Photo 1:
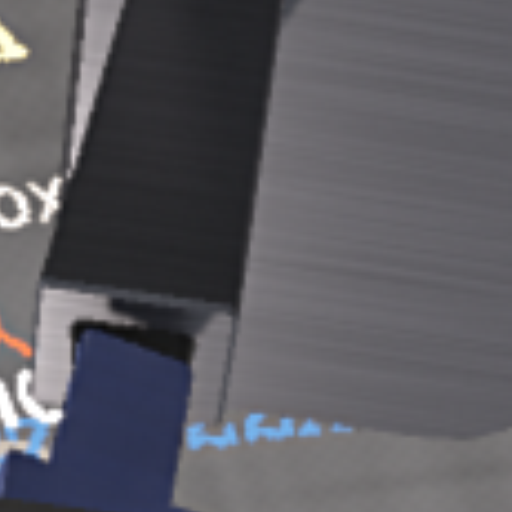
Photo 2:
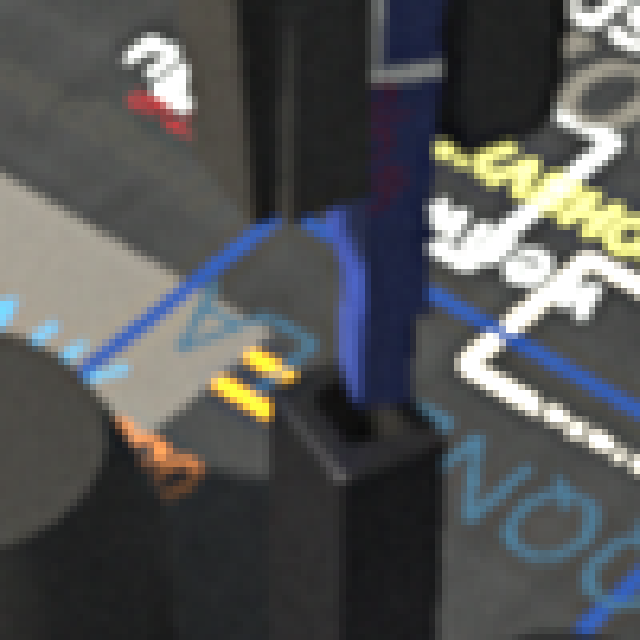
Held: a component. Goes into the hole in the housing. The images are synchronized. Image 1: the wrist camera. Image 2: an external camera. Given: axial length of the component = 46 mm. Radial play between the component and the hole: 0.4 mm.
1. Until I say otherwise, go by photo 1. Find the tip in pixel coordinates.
[127, 373]
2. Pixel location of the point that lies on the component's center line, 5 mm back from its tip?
[114, 432]
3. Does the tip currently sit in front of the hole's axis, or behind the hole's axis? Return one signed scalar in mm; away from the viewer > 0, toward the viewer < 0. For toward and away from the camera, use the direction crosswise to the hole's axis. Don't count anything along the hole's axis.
-1
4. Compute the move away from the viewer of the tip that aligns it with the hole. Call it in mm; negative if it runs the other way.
1
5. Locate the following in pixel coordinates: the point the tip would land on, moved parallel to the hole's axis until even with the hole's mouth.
[134, 340]
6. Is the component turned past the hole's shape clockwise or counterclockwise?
clockwise
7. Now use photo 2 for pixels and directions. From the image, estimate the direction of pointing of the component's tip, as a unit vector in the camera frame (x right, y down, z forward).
[0.00, 0.67, 0.74]
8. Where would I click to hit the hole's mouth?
[357, 410]
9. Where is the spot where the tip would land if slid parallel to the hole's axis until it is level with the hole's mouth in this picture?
[374, 404]
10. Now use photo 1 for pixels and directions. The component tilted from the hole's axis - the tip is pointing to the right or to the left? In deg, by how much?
0 degrees
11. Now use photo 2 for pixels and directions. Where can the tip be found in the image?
[374, 377]
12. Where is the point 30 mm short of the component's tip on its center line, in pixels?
[384, 78]
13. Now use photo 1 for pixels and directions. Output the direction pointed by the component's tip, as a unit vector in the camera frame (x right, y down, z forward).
[0.03, -0.46, 0.89]
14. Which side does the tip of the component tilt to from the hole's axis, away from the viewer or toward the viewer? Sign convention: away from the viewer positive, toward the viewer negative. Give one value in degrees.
0
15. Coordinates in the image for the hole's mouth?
[130, 358]
